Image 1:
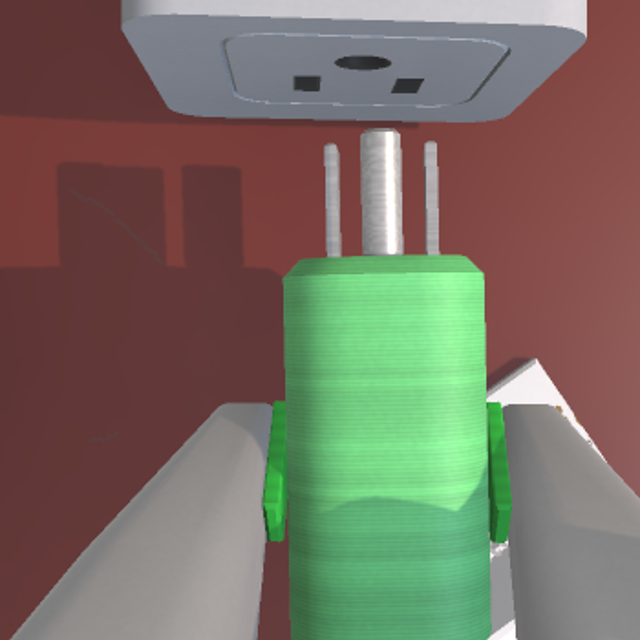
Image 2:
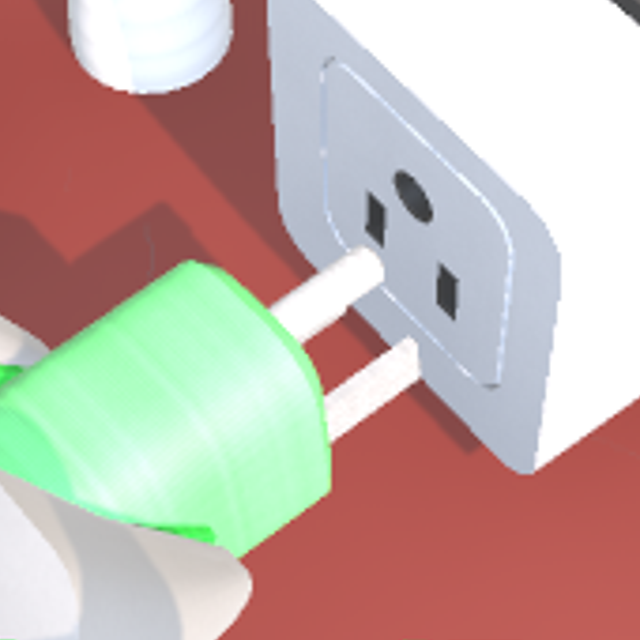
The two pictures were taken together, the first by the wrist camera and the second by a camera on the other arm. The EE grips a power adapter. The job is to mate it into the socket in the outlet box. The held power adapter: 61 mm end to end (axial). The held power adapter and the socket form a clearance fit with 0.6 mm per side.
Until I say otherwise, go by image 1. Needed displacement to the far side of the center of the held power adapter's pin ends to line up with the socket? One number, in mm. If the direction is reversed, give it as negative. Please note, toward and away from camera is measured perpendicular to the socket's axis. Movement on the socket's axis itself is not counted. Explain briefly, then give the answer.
Image 1: tip at (380, 139), socket at (359, 75)
Image 2: tip at (376, 294), socket at (411, 229)
Let g be the gap along the axis, d the offset away from image 1's camera, and s the offset to the right in image 1
s ≈ 2.6 mm
In image 1 it looks 7.7 mm out along the axis: 0.97 g + 0.23 d = 7.7
In image 2 it looks 3.8 mm across the axis (down is positive): 0.54 d + 0.84 s = 3.8
Solving: g = 7.2 mm, d = 3.0 mm
Answer: -3.0
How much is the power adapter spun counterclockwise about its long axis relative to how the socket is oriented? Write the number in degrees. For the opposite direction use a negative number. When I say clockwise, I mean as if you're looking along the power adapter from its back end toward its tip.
+5
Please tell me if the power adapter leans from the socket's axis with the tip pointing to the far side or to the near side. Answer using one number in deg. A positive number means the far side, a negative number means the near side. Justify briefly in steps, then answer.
If it were straight, the power adapter would be seen about 80° from end-on
It's seen about 81° from end-on
Its back end leans 81 - 80 = 1° to the far side, so its tip points to the near side
Answer: -1
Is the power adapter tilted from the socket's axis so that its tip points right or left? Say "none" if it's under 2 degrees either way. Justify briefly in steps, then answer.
Tip at (380, 139)
50 mm back along its center line: (389, 540)
If it were straight, that would be at (379, 542)
The difference has a component of 10.1 px right
At about 8.05 px/mm, that's 10.1 / 8.05 = 1.3 mm
Its back end leans asin(1.3 / 50) = 1° that way, so its tip points left
Answer: none
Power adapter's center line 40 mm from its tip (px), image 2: (86, 500)
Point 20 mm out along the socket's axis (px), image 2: (267, 324)
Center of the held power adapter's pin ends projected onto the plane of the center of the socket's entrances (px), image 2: (427, 260)
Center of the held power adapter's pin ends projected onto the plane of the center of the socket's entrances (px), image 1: (380, 81)
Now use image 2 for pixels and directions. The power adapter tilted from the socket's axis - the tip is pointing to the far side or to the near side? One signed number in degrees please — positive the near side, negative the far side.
0
